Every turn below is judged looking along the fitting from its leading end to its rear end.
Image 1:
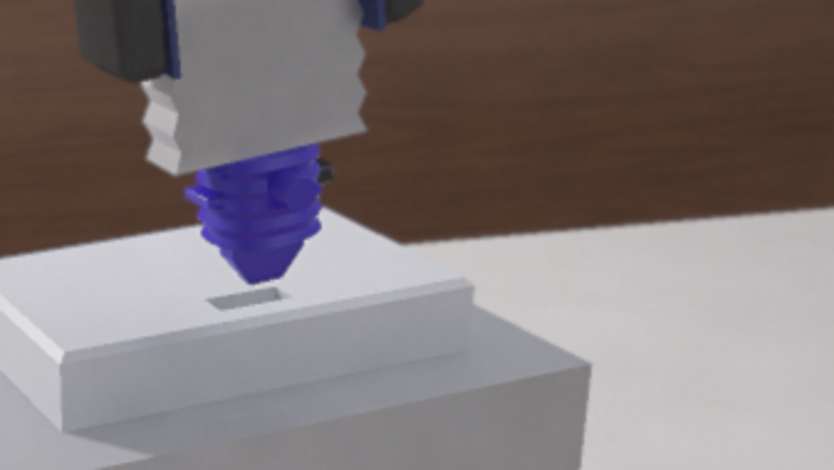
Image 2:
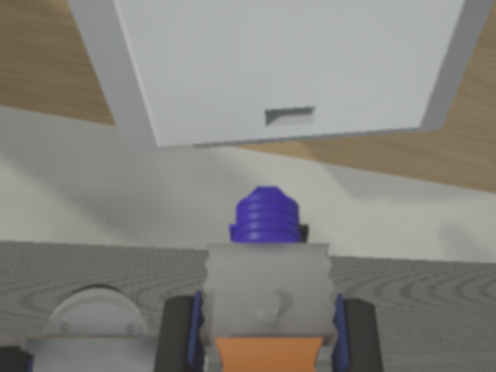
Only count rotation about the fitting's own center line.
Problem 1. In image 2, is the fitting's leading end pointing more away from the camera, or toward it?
away
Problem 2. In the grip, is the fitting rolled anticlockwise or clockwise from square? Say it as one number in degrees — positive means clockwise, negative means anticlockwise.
0
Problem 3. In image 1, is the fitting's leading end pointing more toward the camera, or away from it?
away
